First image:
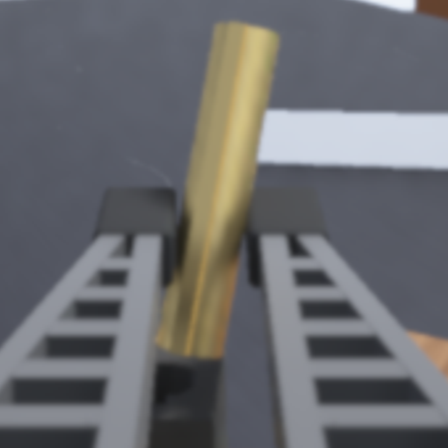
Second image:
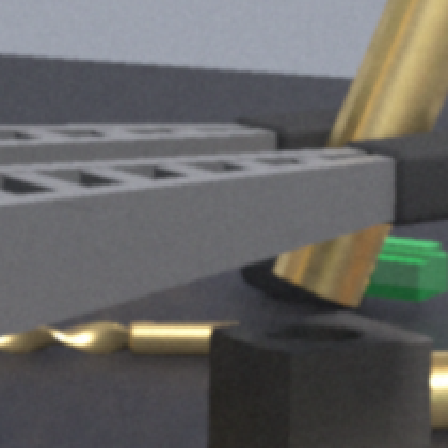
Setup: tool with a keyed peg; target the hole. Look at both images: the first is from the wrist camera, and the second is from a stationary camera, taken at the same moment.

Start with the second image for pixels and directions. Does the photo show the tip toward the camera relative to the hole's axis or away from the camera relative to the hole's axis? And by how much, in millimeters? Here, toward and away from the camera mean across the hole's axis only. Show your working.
The second image: tip at [321, 289], hole at [320, 331]
The first image: tip at [189, 349], hole at [158, 378]
Let g be the gap along the axis, d the offset away from the second image's camera, and s the offset to the right in the second image
s ≈ 0.0 mm
In the second image it looks 4.7 mm out along the axis: 0.98 g + 0.2 d = 4.7
In the first image it looks 4.3 mm across the axis (right is positive): -0.72 d + 0.69 s = 4.3
Solving: g = 6.0 mm, d = -6.0 mm
=> Toward, 6.0 mm

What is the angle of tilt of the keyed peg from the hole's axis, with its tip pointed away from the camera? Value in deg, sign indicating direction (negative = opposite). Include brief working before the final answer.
If it were straight, the keyed peg would be seen about 79° from end-on
It's seen about 82° from end-on
Its back end leans 82 - 79 = 3° away from the camera, so its tip points toward the camera
=> -3

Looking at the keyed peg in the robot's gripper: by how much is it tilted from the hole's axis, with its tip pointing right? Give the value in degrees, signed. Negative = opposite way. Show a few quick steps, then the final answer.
Tip at [321, 289]
30 mm back along its center line: [424, 44]
If it were straight, that would be at [327, 24]
The difference has a component of 97.9 px right
At about 8.96 px/mm, that's 97.9 / 8.96 = 10.9 mm
Its back end leans asin(10.9 / 30) = 21° that way, so its tip points left
=> -21

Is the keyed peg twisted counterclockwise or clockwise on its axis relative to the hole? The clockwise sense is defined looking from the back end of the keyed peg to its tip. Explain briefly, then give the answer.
Across its tip, its midline runs from [282, 275] to [359, 302]
Matched to the hole, that would run from [286, 278] to [355, 299]
So it's rolled about 11° clockwise
=> Clockwise
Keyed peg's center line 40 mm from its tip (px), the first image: [243, 53]
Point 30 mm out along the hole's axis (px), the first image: [149, 167]
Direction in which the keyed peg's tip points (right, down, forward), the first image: [-0.18, 0.98, -0.10]
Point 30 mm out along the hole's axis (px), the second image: [326, 73]
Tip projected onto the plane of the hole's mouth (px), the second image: [320, 342]
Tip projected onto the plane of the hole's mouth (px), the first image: [190, 391]
